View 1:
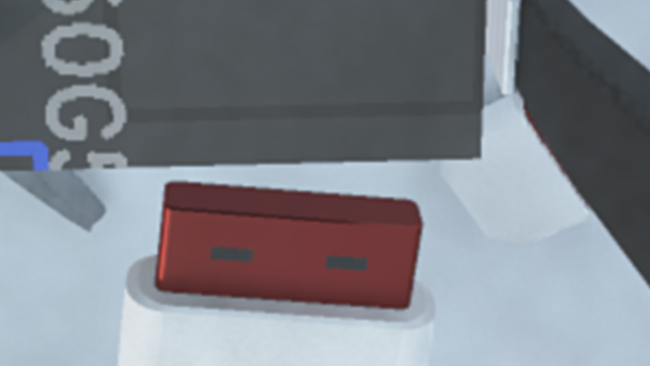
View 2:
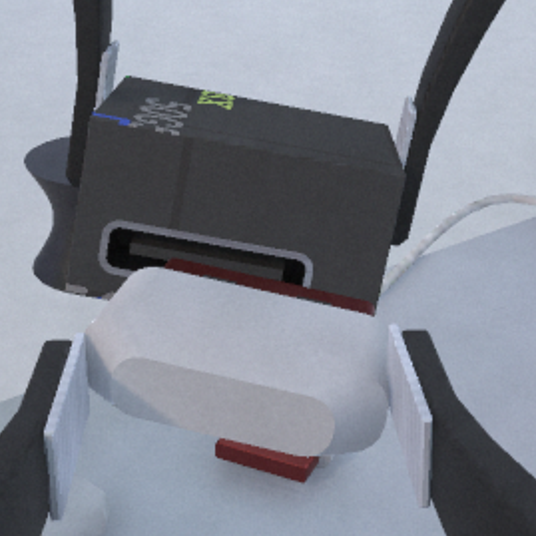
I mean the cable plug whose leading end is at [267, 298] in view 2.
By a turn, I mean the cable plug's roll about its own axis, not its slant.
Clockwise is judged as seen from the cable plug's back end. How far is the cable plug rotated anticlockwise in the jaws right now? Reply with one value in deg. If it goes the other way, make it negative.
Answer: -11
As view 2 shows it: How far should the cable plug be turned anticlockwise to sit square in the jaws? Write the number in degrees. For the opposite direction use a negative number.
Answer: 11
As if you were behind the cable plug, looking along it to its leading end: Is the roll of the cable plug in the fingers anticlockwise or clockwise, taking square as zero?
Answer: Clockwise
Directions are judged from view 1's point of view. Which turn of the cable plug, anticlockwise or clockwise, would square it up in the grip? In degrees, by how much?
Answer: 11° clockwise
